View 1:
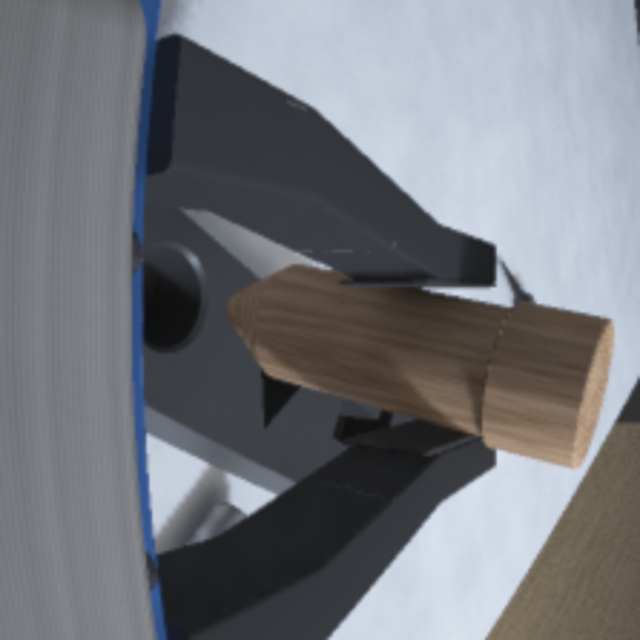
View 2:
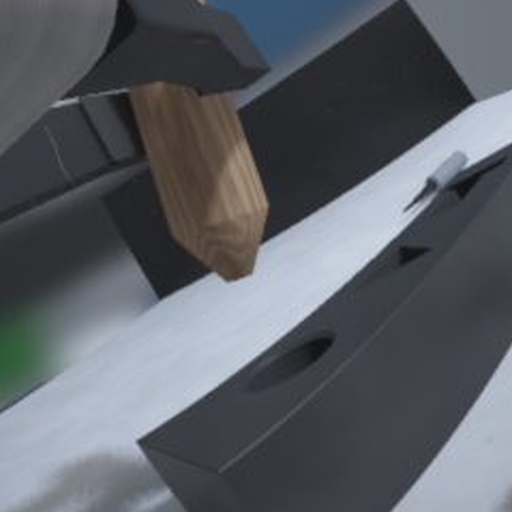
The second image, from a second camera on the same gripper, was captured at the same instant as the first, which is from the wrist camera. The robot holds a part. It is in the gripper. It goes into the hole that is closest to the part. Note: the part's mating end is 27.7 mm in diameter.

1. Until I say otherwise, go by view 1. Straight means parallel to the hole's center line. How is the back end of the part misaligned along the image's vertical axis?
Tilted down
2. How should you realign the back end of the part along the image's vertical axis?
Tilt it up
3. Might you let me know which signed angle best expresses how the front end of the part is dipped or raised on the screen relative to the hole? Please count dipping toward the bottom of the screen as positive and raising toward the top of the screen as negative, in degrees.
-11°
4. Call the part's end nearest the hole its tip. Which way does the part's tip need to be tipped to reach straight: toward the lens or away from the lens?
Away from the lens, by 6°.
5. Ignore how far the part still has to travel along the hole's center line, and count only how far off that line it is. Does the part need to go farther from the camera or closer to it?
Farther from the camera, by 1.7 mm.
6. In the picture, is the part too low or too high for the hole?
It's too low in the picture.
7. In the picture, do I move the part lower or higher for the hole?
Move it higher in the picture.
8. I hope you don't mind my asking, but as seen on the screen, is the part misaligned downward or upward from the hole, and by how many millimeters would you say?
Downward, 2.6 mm
